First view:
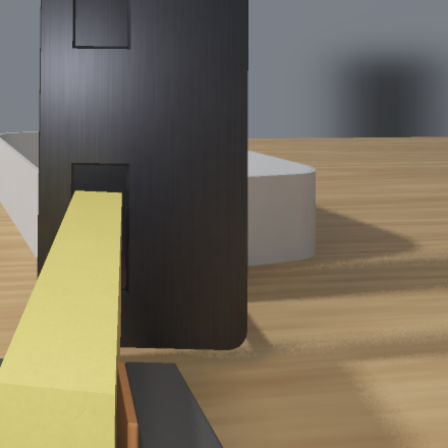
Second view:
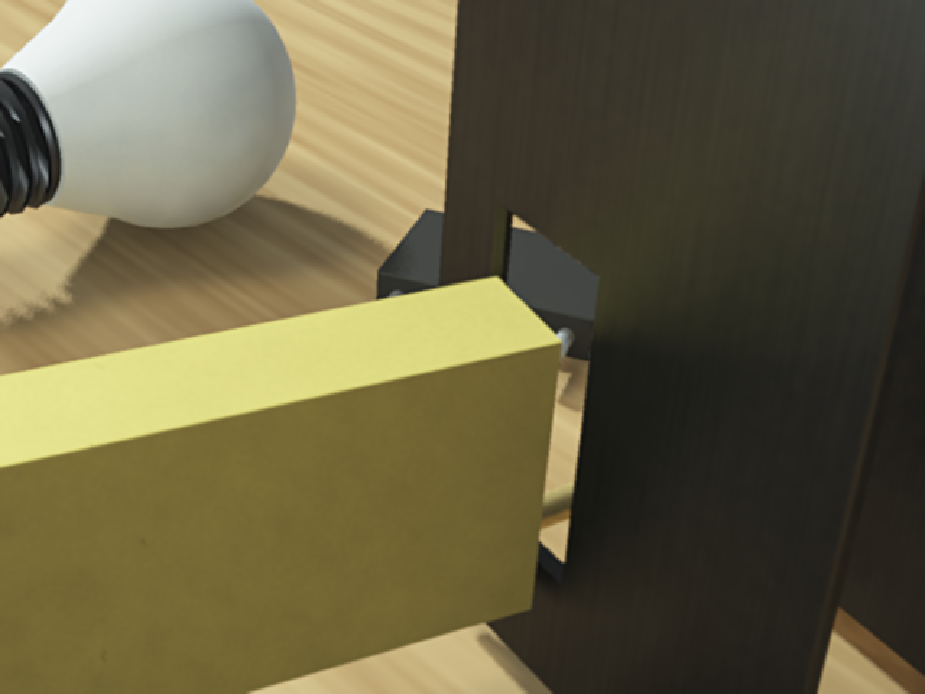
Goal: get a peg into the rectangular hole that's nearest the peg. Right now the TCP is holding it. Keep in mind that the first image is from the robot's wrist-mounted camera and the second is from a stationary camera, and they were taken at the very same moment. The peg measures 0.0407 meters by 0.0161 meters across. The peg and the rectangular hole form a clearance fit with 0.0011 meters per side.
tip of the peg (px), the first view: (97, 251)
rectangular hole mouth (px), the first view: (99, 228)
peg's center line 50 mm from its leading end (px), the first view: (86, 323)
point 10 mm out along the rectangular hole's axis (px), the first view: (101, 237)
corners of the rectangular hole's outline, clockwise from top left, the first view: (74, 165), (126, 166), (125, 291), (72, 290)
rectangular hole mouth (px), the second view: (529, 397)
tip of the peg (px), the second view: (514, 446)
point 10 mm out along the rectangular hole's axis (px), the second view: (462, 419)
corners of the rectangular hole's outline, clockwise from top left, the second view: (500, 212), (593, 280), (557, 573), (476, 496)
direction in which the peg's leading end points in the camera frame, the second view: [0.89, -0.19, 0.42]
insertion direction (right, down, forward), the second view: [0.83, -0.25, 0.50]
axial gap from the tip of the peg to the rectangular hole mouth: 1.1 mm
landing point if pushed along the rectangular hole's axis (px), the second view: (521, 444)
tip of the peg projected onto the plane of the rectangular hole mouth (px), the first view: (97, 250)
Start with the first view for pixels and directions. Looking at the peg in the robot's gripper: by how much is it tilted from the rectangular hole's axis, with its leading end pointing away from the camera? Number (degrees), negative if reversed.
1
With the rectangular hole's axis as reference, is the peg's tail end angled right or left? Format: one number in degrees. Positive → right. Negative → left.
-6
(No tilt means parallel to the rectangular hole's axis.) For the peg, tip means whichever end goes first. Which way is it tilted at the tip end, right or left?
right
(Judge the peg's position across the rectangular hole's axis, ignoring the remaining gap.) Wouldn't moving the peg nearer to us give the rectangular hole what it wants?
Yes
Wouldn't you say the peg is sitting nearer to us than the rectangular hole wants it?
No
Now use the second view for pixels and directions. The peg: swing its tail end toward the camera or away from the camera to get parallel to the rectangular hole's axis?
toward
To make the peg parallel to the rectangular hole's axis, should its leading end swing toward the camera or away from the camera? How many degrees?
away, 5°
